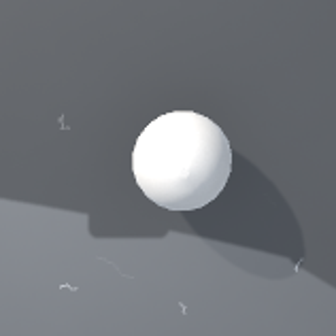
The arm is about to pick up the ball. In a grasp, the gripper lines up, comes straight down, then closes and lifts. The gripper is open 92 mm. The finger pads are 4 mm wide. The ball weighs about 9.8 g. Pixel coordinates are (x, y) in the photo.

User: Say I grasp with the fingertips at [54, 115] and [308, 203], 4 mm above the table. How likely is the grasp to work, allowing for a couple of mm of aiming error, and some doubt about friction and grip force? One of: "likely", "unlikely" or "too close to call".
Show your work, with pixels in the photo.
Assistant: Way in: clear.
The fingers overlap it by 27 mm from their tips.
Width at the pads: 30 mm
Once gripped, the pads press on it head-on.
Weight: about 9.8 g
Center of mass: [181, 161], 1 mm horizontally from the middle of where it's gripped
The pads can hold that.
Answer: likely
